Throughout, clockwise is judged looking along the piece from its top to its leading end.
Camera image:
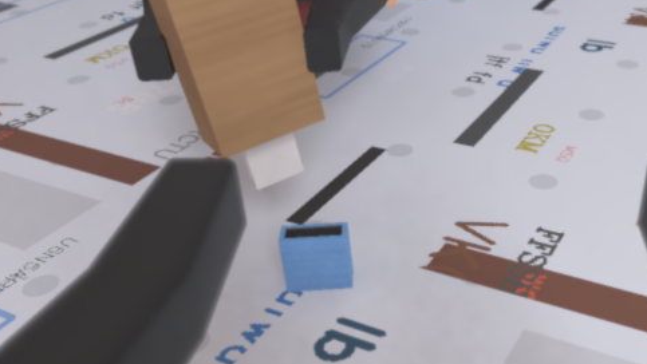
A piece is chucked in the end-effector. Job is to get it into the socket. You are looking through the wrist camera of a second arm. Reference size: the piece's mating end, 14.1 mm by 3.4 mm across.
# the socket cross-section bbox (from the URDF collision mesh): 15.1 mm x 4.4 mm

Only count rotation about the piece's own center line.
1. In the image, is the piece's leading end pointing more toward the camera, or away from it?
away

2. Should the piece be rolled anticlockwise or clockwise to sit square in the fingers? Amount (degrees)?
29.8° clockwise
